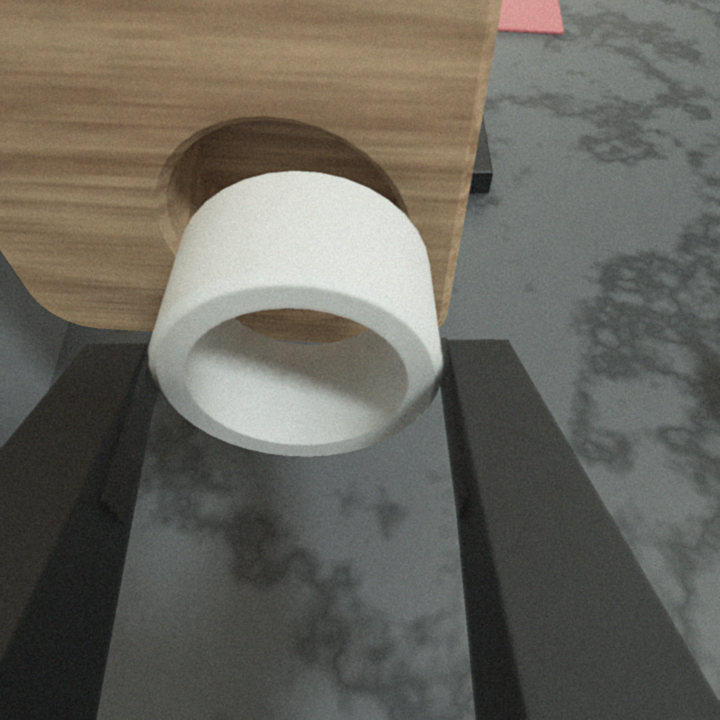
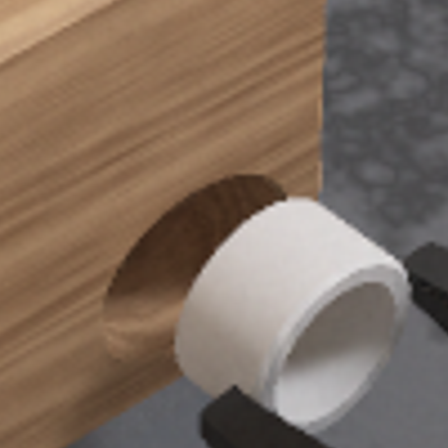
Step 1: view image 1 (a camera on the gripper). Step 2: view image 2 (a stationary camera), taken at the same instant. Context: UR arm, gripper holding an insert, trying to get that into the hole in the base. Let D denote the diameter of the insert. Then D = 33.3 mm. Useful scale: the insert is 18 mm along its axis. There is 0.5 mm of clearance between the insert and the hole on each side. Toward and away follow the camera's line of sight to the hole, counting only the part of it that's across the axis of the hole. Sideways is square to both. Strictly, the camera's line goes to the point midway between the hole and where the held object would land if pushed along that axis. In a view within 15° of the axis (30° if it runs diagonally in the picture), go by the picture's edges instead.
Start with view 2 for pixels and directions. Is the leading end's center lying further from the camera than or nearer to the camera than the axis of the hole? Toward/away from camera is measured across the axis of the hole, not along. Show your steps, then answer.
View 2: leading end at (255, 292), hole at (196, 270)
View 1: leading end at (305, 282), hole at (284, 236)
Let g be the gap along the axis, d the offset away from view 2's camera, and s the offset downward in view 2
s ≈ -4.0 mm
In view 2 it looks 8.7 mm out along the axis: 0.86 g + 0.51 d = 8.7
In view 1 it looks 4.2 mm across the axis (right is positive): 0.7 d - 0.72 s = 4.2
Solving: g = 9.0 mm, d = 1.9 mm
Answer: further

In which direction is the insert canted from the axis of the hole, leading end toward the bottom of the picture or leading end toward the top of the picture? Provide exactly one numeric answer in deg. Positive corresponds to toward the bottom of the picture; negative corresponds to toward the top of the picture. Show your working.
Leading end at (255, 292)
10 mm back along its center line: (300, 326)
If it were straight, that would be at (295, 332)
The difference has a component of 7.5 px toward the top of the picture
At about 6.62 px/mm, that's 7.5 / 6.62 = 1.1 mm
Its back end leans asin(1.1 / 10) = 6° that way, so its leading end points toward the bottom of the picture
Answer: +6
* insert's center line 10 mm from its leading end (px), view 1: (301, 337)
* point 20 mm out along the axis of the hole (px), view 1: (257, 344)
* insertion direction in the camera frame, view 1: [0.09, -0.80, 0.60]
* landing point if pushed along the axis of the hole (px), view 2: (219, 256)
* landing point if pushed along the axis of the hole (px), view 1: (314, 237)

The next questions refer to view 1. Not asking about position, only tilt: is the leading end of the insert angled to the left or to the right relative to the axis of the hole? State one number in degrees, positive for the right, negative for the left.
-5

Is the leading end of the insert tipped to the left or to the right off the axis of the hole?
left
